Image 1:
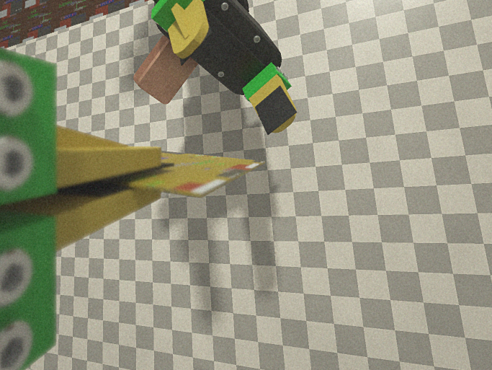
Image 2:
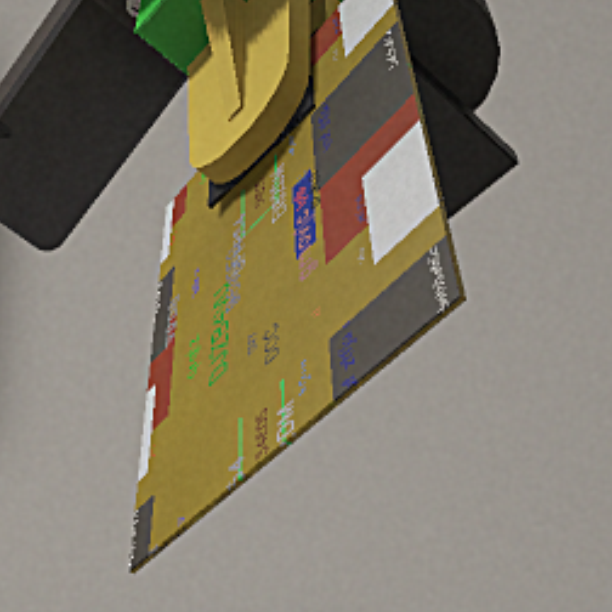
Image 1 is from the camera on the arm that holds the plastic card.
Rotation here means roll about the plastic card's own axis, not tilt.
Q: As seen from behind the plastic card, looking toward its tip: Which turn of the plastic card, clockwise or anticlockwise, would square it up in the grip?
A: anticlockwise
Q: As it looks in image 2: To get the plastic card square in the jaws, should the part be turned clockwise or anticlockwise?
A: clockwise
